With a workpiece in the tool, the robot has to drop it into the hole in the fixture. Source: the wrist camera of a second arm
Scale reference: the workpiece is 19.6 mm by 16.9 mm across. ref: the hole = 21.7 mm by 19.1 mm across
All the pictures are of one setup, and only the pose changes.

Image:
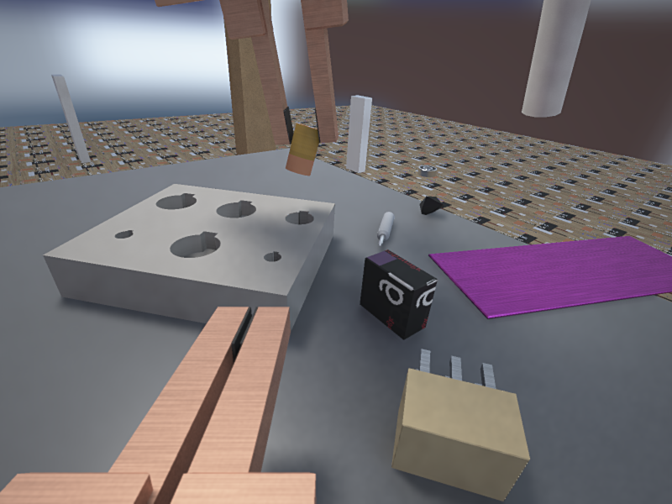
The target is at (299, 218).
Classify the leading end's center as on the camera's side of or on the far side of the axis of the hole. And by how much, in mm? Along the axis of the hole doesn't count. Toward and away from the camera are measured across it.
far side, 11 mm
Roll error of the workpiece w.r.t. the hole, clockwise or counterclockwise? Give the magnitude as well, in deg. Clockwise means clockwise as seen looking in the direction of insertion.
counterclockwise, 9.7°
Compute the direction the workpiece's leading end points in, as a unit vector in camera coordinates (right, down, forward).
[-0.29, 0.90, 0.33]
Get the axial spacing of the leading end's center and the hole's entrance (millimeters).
28 mm

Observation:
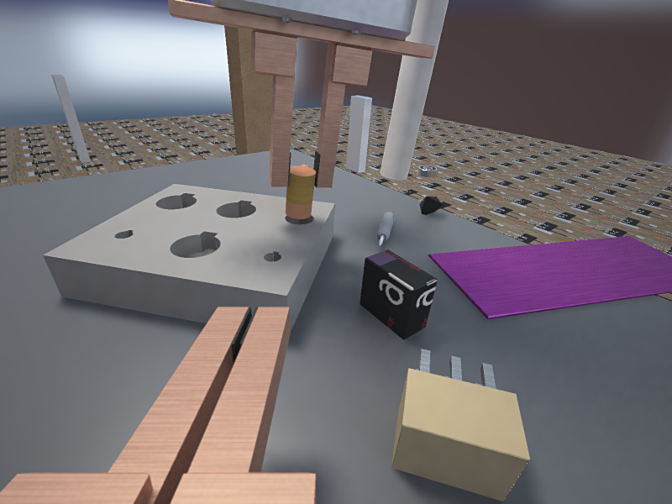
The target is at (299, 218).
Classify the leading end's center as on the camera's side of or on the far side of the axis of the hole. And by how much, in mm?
camera's side, 3 mm
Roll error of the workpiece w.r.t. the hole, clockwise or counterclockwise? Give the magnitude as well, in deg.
counterclockwise, 4.9°
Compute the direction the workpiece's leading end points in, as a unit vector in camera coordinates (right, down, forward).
[-0.13, 0.82, 0.56]
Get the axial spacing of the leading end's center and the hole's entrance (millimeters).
5 mm

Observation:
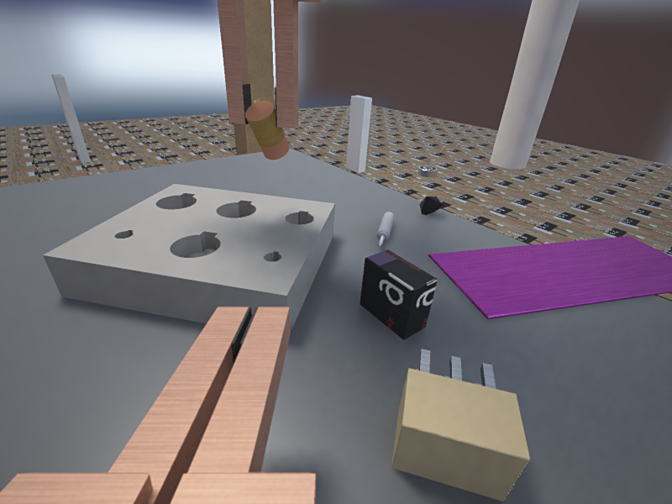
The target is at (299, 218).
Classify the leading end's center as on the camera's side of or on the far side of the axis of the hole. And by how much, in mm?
far side, 11 mm
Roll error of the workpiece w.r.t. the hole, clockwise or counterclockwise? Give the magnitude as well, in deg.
counterclockwise, 28.2°
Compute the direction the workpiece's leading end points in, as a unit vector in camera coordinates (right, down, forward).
[0.20, 0.50, 0.84]
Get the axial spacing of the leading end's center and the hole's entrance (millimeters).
42 mm

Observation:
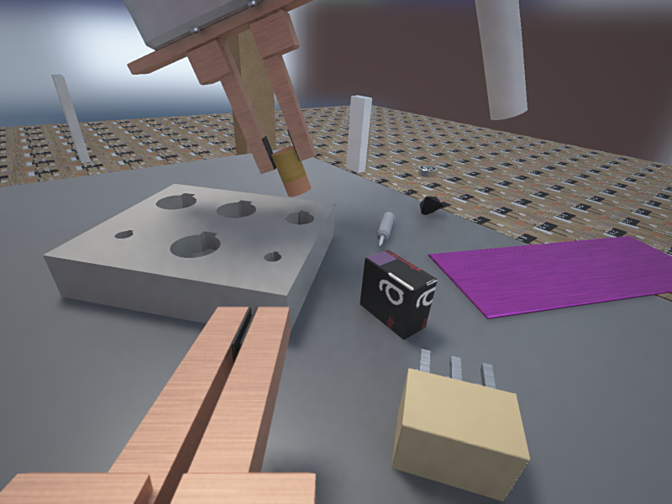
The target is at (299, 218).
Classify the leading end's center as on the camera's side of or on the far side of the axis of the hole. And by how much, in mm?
far side, 13 mm
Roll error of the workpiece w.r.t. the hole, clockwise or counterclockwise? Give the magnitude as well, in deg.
counterclockwise, 5.8°
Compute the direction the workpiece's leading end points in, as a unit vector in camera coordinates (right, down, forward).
[0.32, 0.84, 0.44]
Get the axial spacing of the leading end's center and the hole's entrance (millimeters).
14 mm

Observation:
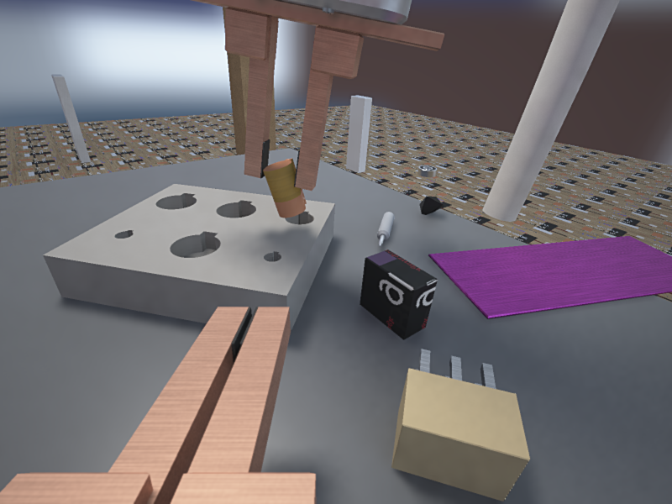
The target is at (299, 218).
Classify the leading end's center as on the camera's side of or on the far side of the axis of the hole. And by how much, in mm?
camera's side, 18 mm
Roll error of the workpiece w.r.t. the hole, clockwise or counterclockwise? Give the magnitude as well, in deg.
clockwise, 24.6°
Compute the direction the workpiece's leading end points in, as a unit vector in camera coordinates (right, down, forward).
[0.24, 0.83, 0.50]
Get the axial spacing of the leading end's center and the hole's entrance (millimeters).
13 mm

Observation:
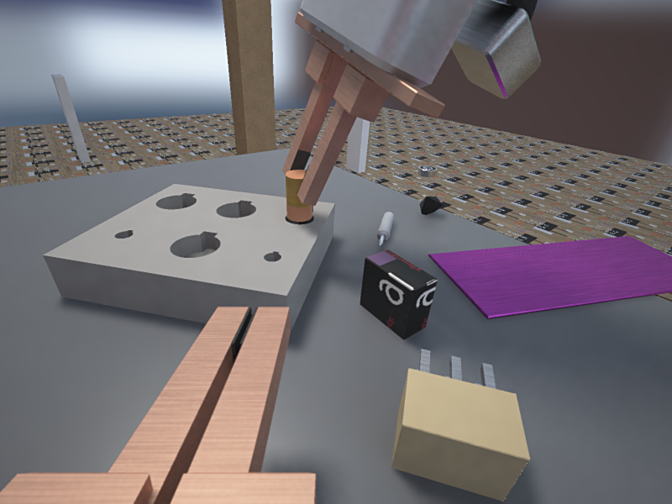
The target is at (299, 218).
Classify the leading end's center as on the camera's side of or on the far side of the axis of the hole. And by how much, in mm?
0 mm
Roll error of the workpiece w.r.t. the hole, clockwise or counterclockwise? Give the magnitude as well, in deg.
clockwise, 28.8°
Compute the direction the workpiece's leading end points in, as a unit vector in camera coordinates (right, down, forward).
[-0.04, 0.84, 0.55]
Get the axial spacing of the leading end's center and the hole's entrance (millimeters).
2 mm

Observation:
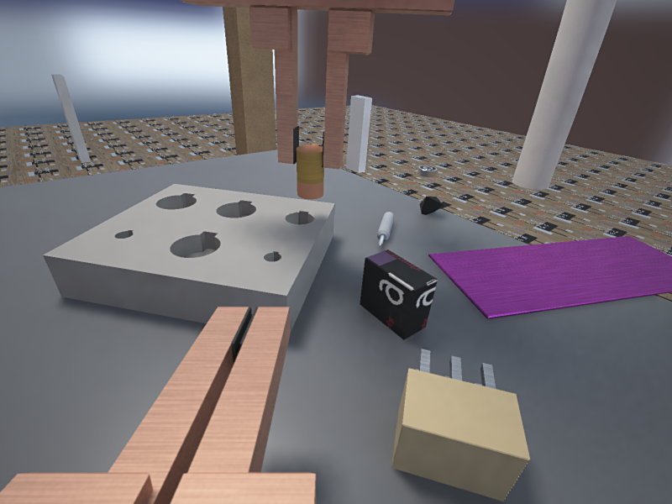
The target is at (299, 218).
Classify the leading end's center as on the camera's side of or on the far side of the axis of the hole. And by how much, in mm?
camera's side, 1 mm
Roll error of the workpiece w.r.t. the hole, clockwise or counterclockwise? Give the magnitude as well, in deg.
clockwise, 1.2°
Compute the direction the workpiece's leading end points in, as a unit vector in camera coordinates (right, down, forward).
[-0.04, 0.83, 0.55]
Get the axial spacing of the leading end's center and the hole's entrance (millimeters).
18 mm

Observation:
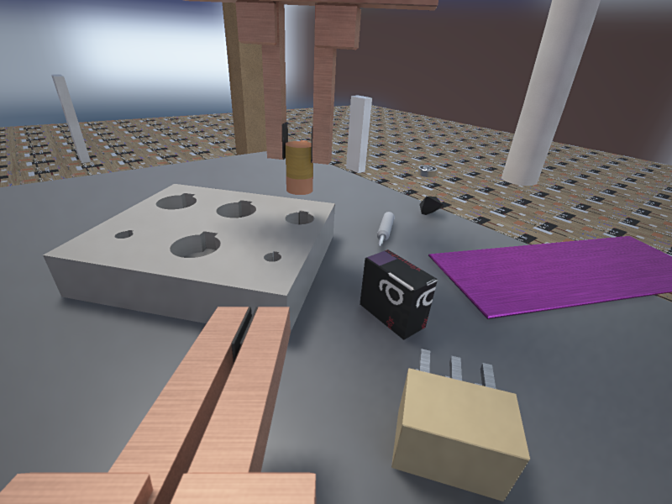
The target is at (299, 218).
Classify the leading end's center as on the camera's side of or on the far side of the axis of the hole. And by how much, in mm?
0 mm
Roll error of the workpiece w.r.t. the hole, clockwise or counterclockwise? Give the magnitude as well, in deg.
0.0°
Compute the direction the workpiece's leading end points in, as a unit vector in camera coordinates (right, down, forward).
[-0.05, 0.85, 0.52]
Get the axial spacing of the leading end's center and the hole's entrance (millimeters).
19 mm
